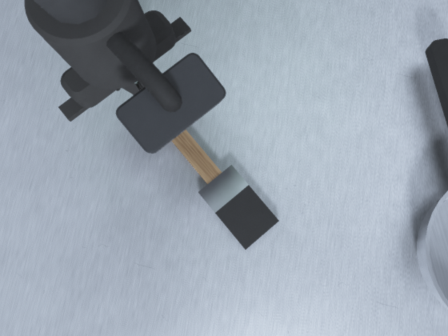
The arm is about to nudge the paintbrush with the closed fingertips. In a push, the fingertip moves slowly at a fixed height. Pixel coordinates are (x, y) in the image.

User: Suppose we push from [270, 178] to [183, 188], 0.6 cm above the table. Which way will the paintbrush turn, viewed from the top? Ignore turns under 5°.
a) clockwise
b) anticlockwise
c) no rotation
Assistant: a
